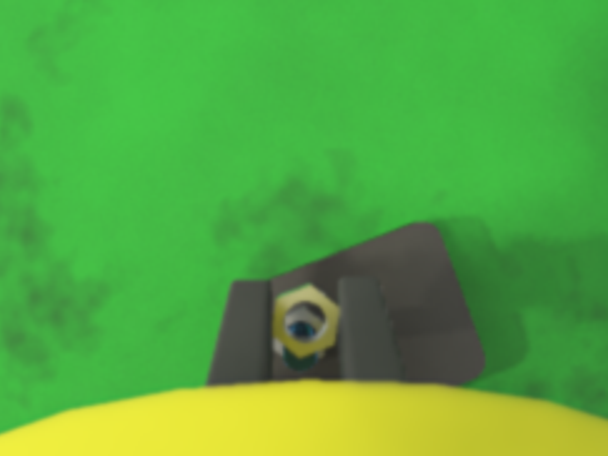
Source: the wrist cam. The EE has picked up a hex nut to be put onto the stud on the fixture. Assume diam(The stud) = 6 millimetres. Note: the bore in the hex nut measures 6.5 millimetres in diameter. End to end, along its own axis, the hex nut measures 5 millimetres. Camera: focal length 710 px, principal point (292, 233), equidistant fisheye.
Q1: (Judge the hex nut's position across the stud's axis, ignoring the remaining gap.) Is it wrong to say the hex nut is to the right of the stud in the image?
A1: No
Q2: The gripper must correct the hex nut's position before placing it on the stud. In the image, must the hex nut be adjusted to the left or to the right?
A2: To the left
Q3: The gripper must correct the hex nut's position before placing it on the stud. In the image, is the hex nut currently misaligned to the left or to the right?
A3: To the right
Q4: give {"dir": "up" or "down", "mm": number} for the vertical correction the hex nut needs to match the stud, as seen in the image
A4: {"dir": "down", "mm": 6.6}
